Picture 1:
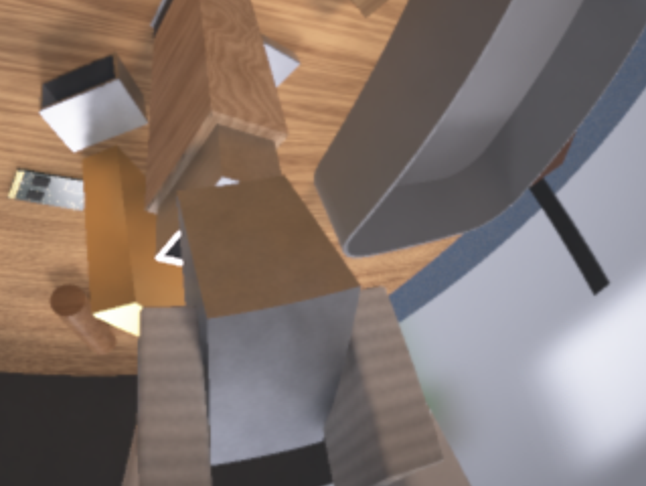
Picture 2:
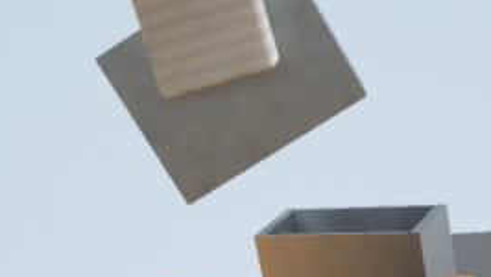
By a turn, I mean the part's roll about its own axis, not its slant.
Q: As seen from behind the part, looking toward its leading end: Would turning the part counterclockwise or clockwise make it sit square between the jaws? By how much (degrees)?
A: 5° clockwise
